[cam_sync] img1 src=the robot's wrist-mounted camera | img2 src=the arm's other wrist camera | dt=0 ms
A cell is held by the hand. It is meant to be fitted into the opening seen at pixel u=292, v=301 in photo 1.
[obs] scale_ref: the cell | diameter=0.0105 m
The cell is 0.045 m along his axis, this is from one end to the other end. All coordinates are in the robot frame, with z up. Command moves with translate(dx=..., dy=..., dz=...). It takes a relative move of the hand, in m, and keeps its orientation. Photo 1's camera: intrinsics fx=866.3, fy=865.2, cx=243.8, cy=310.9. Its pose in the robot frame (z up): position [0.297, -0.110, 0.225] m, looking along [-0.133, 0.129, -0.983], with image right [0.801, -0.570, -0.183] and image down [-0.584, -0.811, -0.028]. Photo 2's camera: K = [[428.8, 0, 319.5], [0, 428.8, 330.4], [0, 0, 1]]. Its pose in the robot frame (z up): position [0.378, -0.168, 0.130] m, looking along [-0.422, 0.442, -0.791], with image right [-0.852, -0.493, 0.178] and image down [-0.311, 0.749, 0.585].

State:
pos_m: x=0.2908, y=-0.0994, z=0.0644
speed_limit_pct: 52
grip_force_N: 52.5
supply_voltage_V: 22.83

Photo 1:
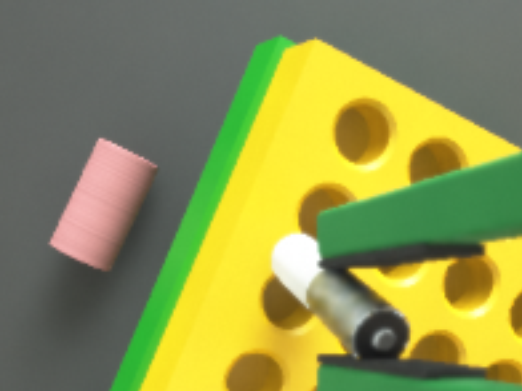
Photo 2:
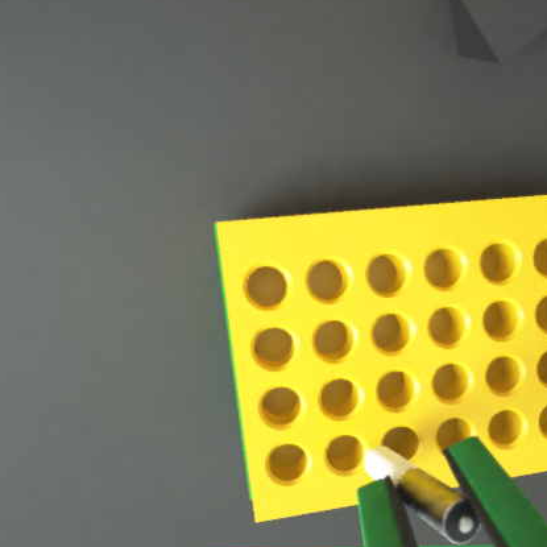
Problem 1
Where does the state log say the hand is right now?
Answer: x=0.2908, y=-0.0994, z=0.0644
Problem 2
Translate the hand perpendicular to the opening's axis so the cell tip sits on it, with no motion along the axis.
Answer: translate(dx=-0.0055, dy=-0.0071, dz=-0.0018)
